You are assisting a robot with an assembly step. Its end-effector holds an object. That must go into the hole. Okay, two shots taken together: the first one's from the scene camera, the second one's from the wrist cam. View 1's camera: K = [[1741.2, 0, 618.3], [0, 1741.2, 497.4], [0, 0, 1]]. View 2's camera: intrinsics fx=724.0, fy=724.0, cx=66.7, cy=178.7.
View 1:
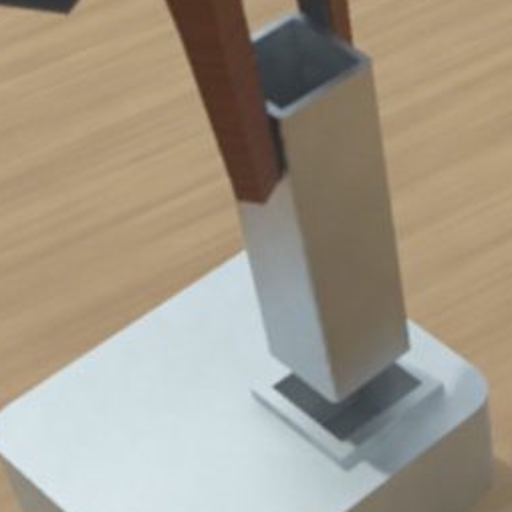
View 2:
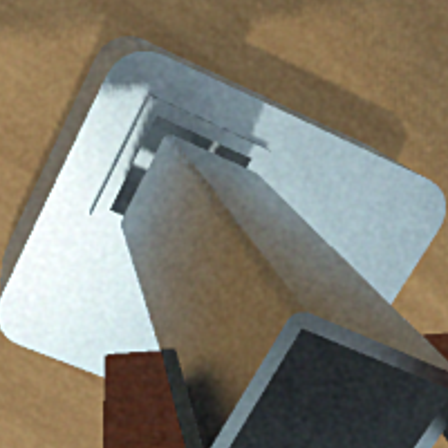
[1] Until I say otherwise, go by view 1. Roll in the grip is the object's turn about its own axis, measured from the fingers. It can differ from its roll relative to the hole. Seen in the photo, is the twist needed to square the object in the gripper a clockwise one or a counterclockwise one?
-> It's a counterclockwise twist.

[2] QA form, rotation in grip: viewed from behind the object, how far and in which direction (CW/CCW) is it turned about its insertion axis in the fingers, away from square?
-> 28° CW
